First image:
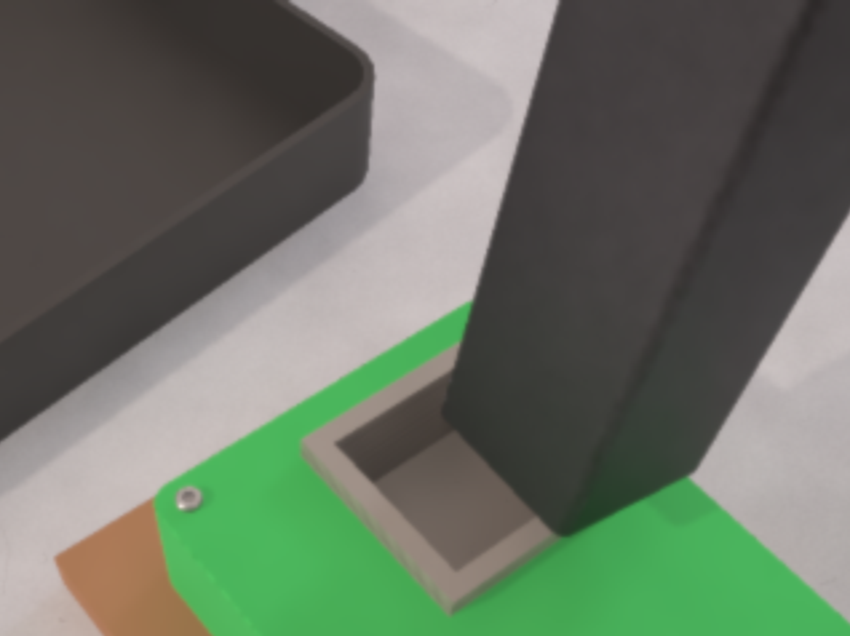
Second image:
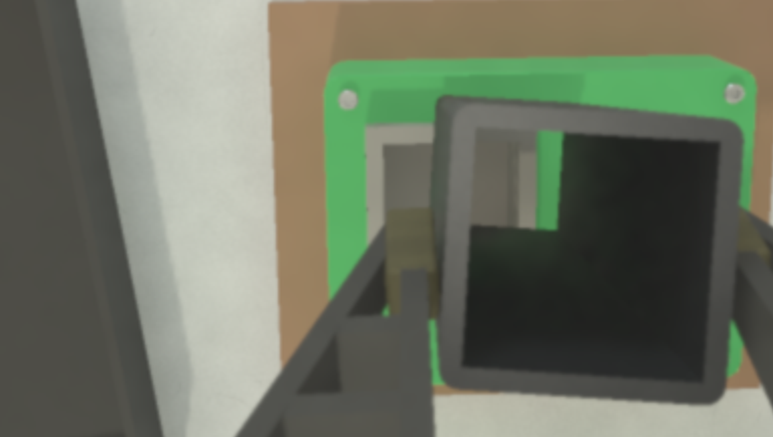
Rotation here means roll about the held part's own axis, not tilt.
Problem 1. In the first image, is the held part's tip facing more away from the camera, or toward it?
away
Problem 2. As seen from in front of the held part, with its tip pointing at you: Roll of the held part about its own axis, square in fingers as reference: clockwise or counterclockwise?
counterclockwise
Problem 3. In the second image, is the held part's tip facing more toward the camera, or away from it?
away
